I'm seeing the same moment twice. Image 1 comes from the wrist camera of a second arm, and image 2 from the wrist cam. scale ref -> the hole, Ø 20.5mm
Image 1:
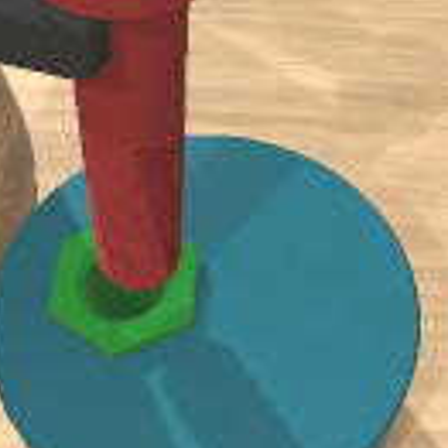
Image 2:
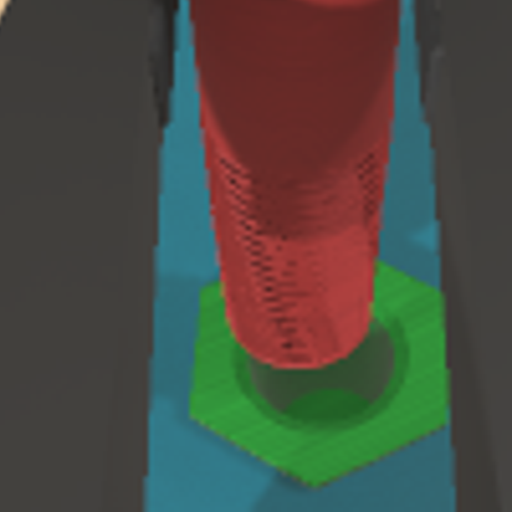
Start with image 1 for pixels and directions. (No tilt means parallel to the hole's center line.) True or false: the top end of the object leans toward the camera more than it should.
True

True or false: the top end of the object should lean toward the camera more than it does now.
False

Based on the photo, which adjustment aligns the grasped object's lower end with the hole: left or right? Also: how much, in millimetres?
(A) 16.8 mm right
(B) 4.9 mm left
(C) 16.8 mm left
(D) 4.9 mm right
B

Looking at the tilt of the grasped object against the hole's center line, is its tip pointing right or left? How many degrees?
3° left
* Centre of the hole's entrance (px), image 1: (123, 278)
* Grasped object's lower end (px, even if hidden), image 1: (139, 254)
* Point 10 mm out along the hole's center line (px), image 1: (119, 257)
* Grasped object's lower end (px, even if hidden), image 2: (298, 309)
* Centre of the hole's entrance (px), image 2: (320, 355)
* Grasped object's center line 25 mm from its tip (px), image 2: (297, 237)
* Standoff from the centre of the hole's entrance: 11.5 mm
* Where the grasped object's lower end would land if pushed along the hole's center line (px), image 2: (301, 329)
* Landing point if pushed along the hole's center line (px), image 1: (144, 278)

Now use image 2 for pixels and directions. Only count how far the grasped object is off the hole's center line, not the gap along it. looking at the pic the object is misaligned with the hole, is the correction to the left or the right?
to the right
